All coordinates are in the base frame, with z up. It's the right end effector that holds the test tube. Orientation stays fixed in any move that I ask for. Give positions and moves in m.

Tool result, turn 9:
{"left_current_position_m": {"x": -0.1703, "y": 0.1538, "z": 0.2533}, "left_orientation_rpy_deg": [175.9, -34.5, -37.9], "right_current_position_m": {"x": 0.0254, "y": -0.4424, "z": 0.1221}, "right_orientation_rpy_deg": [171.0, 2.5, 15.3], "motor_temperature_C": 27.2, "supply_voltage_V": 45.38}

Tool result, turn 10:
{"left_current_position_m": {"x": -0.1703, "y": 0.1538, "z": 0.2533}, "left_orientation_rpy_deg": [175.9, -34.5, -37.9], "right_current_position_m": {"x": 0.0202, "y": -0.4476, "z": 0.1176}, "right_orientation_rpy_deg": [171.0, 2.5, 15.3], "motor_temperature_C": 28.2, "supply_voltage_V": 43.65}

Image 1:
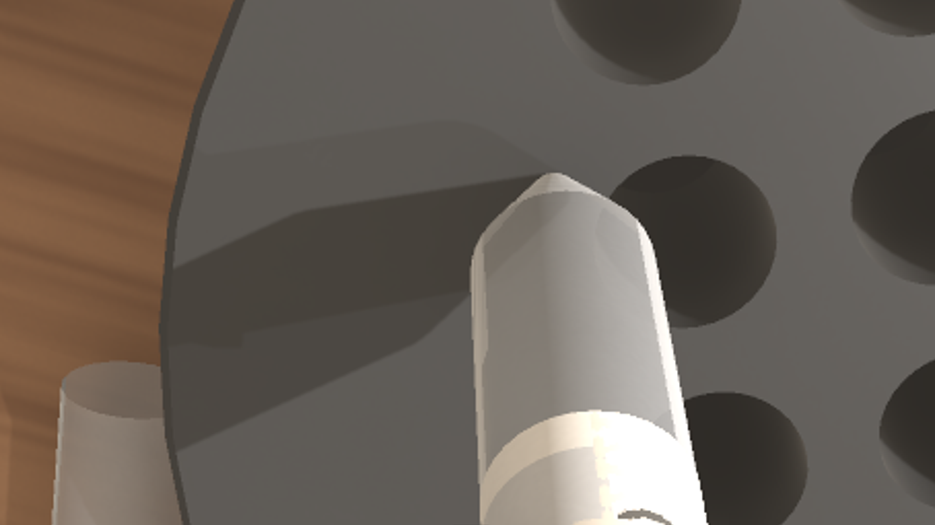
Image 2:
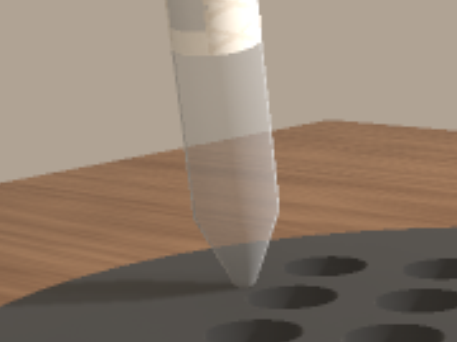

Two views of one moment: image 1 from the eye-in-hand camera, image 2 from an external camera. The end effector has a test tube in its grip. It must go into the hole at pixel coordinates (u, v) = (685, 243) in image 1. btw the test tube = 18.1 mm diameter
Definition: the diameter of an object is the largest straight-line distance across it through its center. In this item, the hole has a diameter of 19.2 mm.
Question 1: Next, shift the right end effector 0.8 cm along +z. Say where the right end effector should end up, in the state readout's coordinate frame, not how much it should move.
{"x": 0.0202, "y": -0.4476, "z": 0.1256}
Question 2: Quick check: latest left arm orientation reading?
[175.9, -34.5, -37.9]
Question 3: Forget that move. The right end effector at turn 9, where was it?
{"x": 0.0254, "y": -0.4424, "z": 0.1221}
